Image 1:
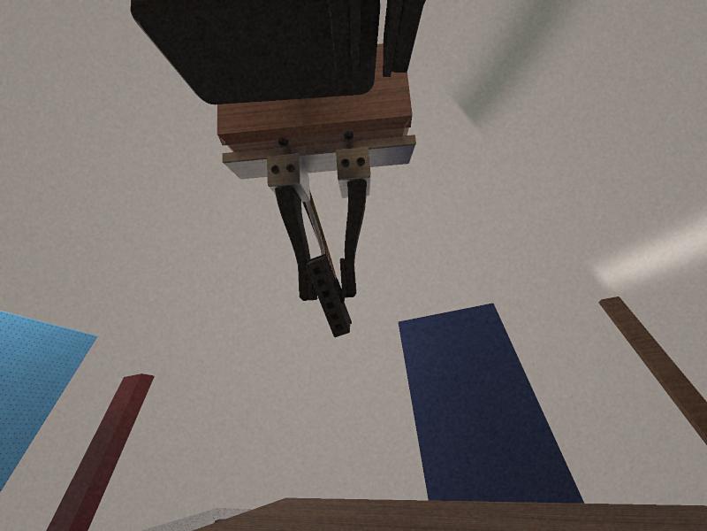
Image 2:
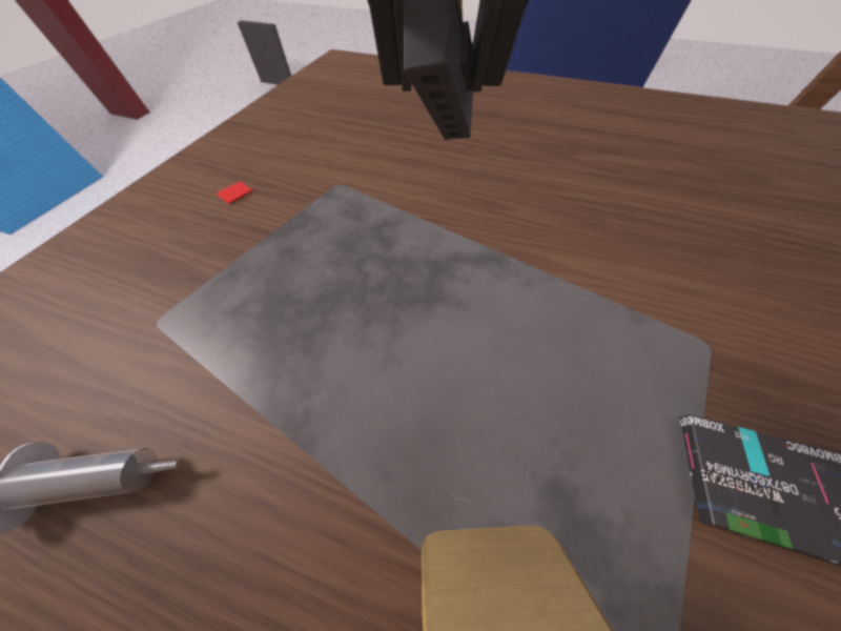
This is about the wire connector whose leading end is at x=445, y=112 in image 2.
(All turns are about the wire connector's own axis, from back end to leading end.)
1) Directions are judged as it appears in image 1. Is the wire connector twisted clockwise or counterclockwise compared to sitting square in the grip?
counterclockwise

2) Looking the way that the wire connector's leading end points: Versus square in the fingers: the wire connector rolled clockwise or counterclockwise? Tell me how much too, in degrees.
clockwise, 15°
